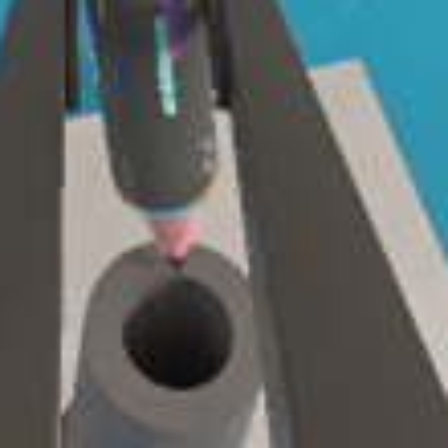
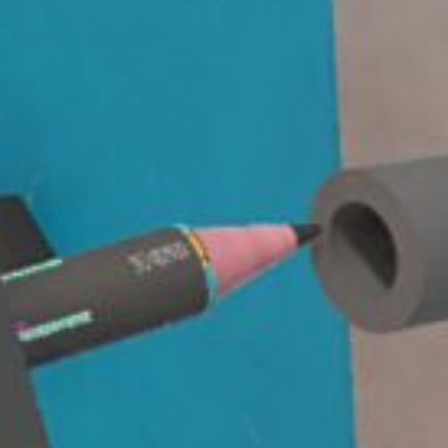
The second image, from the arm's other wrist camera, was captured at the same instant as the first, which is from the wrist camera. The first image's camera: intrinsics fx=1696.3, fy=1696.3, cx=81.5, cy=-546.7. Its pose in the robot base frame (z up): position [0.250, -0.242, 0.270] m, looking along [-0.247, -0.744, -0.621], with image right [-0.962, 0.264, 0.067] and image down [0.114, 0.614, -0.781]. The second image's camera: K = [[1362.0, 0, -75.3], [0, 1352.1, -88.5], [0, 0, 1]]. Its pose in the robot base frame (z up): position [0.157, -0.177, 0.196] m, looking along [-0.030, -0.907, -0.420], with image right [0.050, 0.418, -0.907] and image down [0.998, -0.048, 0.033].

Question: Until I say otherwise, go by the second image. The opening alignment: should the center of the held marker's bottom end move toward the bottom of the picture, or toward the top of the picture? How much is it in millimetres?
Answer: 3.9 mm down
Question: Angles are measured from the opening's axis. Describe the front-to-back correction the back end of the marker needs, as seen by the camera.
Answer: Leaning toward the camera
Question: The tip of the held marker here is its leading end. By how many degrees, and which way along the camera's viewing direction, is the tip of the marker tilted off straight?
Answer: 8° toward the camera
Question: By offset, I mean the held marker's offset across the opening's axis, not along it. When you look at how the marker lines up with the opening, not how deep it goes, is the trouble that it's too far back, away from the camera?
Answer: Yes
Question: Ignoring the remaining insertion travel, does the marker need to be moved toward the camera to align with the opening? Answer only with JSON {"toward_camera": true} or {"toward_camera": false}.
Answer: {"toward_camera": true}
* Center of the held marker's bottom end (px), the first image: [177, 266]
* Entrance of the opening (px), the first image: [177, 331]
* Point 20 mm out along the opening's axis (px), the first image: [195, 249]
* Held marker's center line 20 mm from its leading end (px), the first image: [165, 172]
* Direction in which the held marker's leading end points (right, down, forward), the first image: [0.10, 0.82, 0.57]
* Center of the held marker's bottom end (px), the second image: [320, 228]
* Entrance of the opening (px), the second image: [361, 250]
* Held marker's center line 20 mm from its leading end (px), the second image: [198, 265]
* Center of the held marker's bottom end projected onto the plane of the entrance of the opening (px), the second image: [327, 227]
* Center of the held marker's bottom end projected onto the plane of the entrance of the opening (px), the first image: [176, 271]
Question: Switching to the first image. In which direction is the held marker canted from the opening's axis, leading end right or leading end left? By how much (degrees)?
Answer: 10° right
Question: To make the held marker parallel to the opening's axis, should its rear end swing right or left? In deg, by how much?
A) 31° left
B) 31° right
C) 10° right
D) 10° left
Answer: C
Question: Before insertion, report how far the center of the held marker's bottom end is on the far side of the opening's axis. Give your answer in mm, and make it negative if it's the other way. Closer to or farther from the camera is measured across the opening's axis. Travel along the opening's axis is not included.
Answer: 7.0
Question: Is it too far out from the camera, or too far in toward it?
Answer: Too far out from the camera, 7.0 mm.
